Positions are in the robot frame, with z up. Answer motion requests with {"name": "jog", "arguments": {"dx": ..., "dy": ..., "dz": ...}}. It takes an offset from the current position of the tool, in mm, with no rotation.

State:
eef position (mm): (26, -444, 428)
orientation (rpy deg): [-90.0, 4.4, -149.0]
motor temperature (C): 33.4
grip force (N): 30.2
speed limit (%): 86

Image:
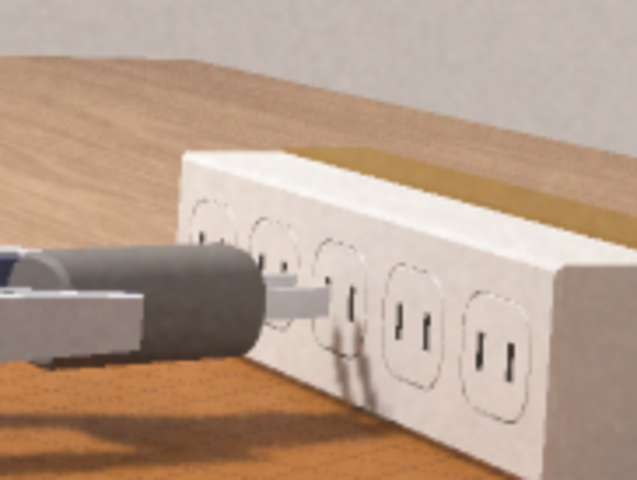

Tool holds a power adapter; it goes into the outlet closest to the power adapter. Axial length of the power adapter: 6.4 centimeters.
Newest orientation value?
[-90.0, 4.4, -149.0]
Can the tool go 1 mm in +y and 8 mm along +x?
{"name": "jog", "arguments": {"dx": 8, "dy": 1, "dz": 0}}
